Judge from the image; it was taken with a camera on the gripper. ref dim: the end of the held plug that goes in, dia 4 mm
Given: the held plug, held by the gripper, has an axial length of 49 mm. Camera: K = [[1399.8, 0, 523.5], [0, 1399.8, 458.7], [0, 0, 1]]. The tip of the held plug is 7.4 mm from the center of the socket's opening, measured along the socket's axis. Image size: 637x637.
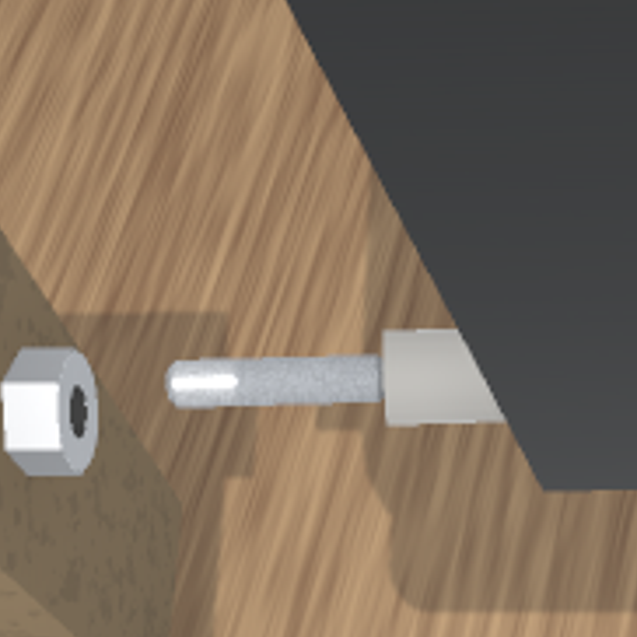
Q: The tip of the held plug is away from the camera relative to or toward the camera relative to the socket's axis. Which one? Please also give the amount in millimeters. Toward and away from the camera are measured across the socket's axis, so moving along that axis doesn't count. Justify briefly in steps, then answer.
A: Tip at x=169, y=384, socket at x=78, y=411
Gap along the axis ≈ 7.4 mm
Pushed straight in, it lands at x=82, y=385
Its miss has a component of 5.1 px away from the camera
Scale that way ≈ 3.99 px/mm
Offset = 5.1 / 3.99 = 1.3 mm
Answer: Away, 1.3 mm

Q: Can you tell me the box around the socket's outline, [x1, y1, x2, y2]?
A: [69, 385, 87, 438]

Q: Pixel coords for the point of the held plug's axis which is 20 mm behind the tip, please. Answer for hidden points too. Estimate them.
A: x=409, y=377

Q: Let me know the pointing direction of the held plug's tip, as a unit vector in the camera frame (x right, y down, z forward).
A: [-1.00, 0.03, -0.06]

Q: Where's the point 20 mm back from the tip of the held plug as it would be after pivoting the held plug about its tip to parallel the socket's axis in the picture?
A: x=408, y=380
